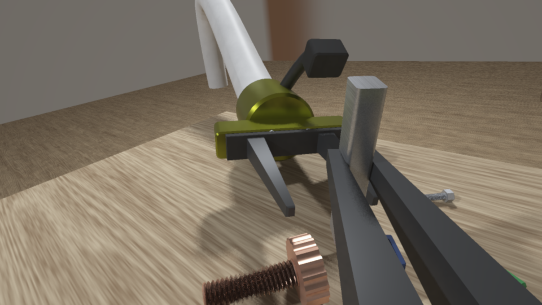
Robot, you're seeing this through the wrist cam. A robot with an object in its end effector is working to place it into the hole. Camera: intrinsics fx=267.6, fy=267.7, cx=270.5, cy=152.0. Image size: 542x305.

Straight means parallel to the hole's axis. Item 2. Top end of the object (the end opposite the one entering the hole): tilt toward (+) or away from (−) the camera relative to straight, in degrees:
3.4°
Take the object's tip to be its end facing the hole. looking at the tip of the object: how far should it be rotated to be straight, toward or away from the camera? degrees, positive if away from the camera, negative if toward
-3.4°
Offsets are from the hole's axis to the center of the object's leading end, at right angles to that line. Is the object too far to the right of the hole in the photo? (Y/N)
N
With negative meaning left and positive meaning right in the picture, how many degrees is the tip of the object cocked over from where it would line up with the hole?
-5.8°
